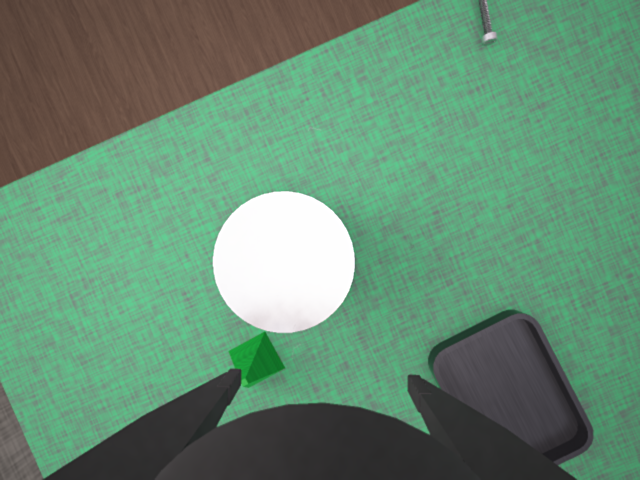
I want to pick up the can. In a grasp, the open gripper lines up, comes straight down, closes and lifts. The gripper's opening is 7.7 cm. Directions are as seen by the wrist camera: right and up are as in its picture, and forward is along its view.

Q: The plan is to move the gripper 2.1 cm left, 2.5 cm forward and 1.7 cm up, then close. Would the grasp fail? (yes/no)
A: yes

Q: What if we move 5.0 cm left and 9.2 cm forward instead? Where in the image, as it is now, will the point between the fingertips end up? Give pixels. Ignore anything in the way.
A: [253, 329]

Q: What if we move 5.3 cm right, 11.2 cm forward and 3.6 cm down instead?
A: [389, 368]
